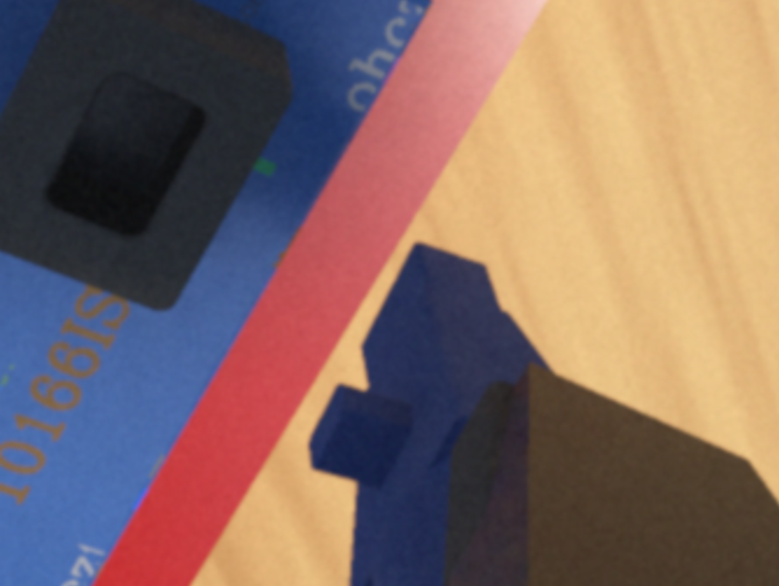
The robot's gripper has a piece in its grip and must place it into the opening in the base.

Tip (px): (422, 304)
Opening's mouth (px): (125, 159)
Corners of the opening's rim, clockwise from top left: (111, 70), (211, 114), (139, 244), (40, 204)
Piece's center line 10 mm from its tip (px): (441, 375)
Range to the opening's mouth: 11.6 cm
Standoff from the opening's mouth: 2.7 mm
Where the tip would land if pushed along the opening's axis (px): (418, 286)
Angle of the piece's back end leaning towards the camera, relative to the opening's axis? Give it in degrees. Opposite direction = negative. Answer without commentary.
-0.2
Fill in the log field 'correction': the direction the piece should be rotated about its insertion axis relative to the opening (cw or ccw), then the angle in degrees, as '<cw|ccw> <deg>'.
cw 4.1
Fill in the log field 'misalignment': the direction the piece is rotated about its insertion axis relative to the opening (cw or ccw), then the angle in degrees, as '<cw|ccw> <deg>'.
ccw 4.1
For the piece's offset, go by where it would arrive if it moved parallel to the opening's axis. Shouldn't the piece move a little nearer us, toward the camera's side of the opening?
Yes
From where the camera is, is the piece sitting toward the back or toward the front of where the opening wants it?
back
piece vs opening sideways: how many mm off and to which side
21.4 mm, right
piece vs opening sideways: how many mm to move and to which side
21.4 mm, left
